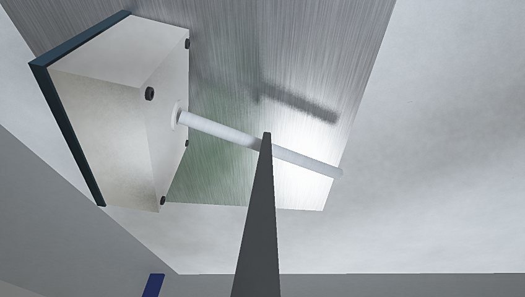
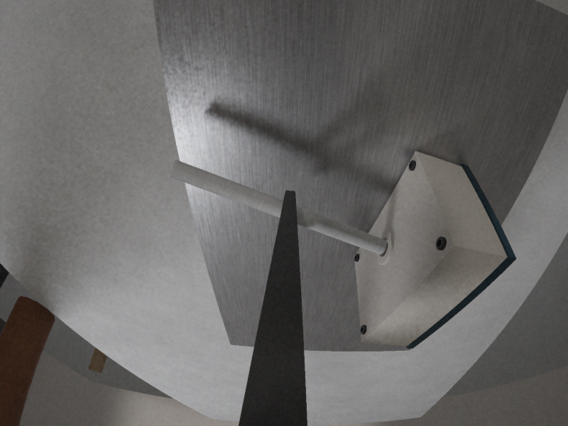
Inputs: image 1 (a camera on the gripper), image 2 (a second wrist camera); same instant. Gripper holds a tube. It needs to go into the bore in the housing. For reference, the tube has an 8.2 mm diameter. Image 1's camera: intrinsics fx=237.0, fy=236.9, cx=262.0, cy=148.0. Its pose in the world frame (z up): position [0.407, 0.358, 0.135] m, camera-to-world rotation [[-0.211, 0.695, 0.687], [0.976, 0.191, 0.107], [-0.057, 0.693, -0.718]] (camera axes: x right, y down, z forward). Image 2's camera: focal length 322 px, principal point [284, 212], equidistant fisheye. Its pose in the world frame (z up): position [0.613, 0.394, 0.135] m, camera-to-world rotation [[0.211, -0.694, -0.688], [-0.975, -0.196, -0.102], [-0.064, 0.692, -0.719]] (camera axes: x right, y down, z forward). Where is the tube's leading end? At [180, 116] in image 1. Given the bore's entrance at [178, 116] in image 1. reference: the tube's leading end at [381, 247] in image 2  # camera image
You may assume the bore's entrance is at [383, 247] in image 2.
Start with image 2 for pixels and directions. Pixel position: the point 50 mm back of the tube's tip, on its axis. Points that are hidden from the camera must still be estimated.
[297, 214]
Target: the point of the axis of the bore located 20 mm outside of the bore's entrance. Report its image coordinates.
[348, 240]
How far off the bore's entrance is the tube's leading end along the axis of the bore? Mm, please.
1.0 mm
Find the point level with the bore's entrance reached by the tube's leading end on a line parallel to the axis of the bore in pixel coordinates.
[383, 247]
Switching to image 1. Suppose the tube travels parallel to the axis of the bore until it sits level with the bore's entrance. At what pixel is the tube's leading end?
[178, 116]
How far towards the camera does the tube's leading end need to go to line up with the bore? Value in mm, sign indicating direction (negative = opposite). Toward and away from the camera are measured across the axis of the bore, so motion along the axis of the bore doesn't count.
0.0
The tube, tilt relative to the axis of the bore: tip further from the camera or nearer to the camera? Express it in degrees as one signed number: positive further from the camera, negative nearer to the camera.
-8
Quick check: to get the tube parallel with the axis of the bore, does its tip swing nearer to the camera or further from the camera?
further
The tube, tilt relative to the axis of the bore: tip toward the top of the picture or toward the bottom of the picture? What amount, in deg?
up, 9°
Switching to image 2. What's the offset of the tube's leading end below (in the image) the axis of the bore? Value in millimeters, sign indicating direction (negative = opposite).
0.0
